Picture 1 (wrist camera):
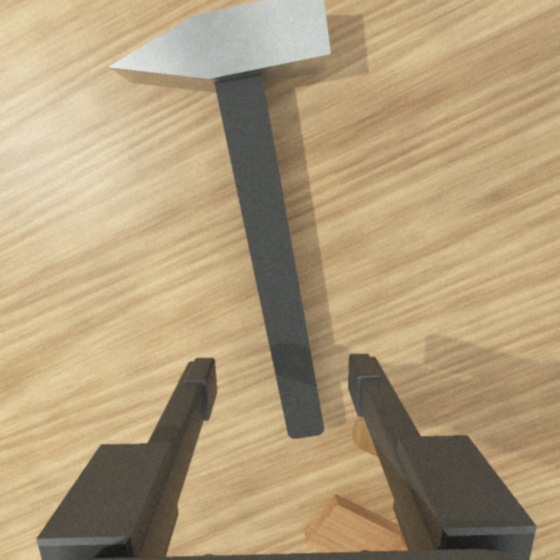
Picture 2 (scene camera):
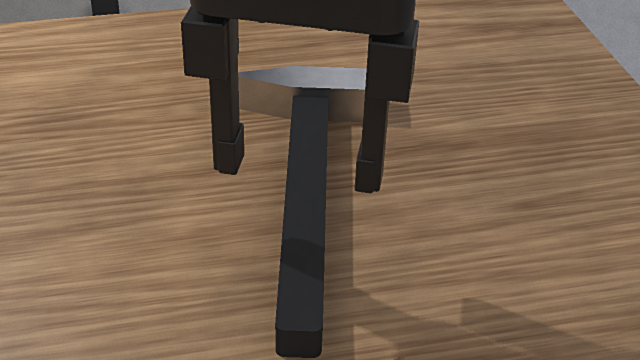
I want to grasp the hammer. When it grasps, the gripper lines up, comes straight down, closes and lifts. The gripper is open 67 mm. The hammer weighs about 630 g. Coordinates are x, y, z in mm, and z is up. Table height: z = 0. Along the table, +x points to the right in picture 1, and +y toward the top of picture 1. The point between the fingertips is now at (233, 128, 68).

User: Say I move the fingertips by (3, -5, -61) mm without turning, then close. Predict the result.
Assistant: It swings in the fingers, since they grip too far from its center of mass.

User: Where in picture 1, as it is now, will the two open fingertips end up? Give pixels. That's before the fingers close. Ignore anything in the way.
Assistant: (236, 334) and (335, 332)

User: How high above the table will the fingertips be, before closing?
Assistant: 7 mm
